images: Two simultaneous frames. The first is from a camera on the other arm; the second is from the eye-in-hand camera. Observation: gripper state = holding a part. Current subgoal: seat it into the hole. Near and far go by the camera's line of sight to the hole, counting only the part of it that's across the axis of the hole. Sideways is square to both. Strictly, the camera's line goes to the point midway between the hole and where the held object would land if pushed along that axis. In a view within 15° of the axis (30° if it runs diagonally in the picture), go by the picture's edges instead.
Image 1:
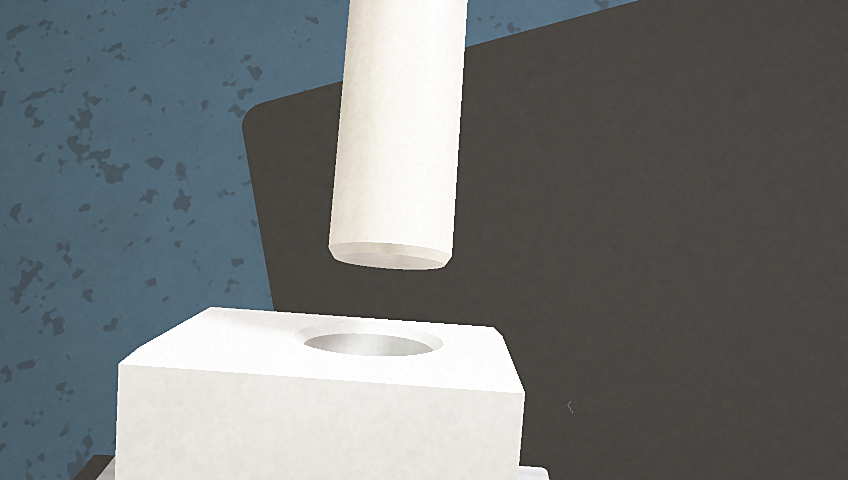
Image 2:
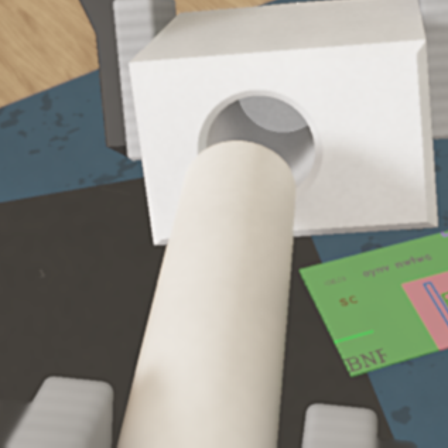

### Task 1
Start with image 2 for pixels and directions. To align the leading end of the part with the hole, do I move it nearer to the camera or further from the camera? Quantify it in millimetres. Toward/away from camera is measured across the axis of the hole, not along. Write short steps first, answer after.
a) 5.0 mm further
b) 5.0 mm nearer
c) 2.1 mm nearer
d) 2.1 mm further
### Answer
Image 2: tip at (240, 184), hole at (259, 150)
Image 1: tip at (389, 261), hole at (369, 338)
Let g be the gap along the axis, d the offset away from image 2's camera, and s the offset to the right in image 2
s ≈ -0.7 mm
In image 2 it looks 4.6 mm out along the axis: 0.32 g + 0.95 d + 0.01 s = 4.6
In image 1 it looks 8.2 mm out along the axis: 0.98 g + 0.19 d + 0.11 s = 8.2
Solving: g = 8.0 mm, d = 2.1 mm
Answer: c

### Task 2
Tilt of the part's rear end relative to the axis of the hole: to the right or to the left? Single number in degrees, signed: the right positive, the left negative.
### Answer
6

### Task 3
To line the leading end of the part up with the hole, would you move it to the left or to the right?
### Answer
Right

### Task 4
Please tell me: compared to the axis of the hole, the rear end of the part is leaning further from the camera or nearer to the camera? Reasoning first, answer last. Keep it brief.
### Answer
If it were straight, the part would be seen about 21° from end-on
It's seen about 34° from end-on
Its rear end leans 34 - 21 = 13° further from the camera, so its tip points nearer to the camera
Answer: Further
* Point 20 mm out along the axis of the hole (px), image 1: (381, 148)
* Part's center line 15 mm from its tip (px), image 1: (399, 127)
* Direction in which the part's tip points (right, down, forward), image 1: [-0.07, 0.99, -0.16]
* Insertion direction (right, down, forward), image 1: [-0.07, 0.99, 0.09]
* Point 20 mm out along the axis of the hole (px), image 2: (239, 207)
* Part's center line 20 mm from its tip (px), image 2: (223, 293)
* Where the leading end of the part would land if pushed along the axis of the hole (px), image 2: (249, 163)
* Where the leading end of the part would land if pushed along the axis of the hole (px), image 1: (384, 336)
